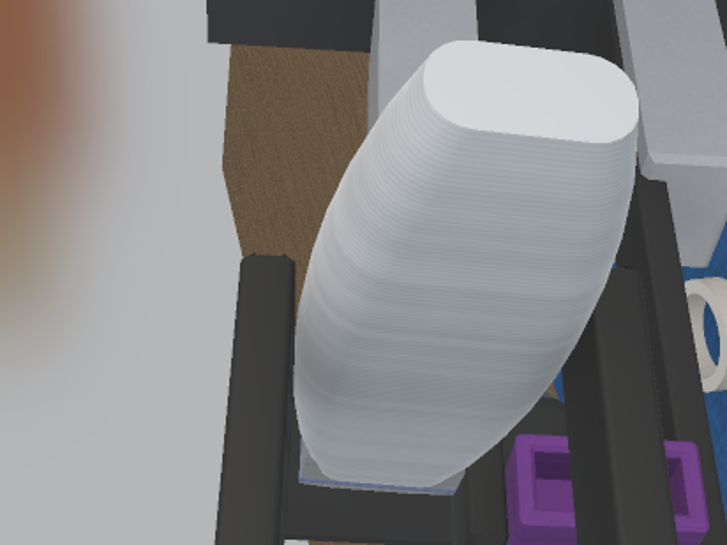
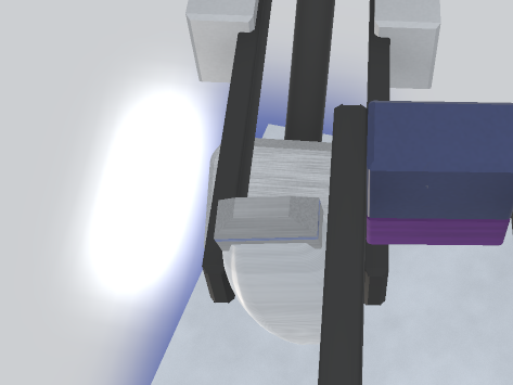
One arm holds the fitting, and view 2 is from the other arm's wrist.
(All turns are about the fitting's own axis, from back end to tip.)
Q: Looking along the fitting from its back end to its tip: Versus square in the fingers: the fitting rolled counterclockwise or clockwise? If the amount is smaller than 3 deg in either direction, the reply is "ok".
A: ok

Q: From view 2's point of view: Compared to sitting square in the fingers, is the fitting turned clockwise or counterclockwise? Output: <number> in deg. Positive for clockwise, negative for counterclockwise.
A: 0
